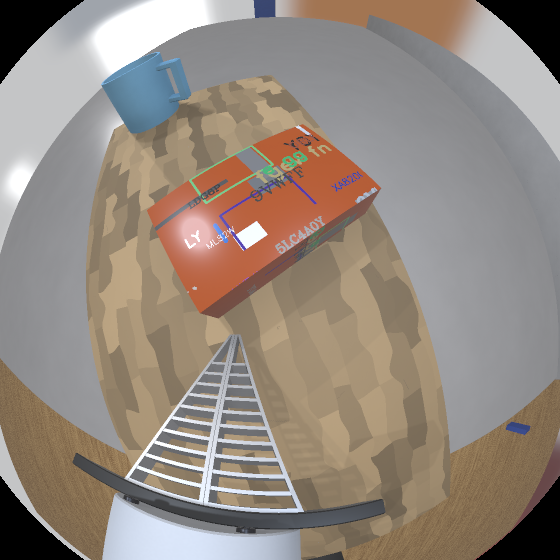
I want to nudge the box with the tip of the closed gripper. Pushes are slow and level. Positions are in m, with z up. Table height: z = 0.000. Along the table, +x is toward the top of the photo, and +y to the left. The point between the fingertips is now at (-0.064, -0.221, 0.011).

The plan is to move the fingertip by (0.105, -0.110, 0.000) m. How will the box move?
It slides along with almost no turn.

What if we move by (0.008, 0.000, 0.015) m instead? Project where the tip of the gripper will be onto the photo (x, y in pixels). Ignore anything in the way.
(230, 324)

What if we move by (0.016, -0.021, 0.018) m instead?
(270, 308)

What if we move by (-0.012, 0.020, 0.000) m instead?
(203, 355)

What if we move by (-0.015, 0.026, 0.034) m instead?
(166, 368)
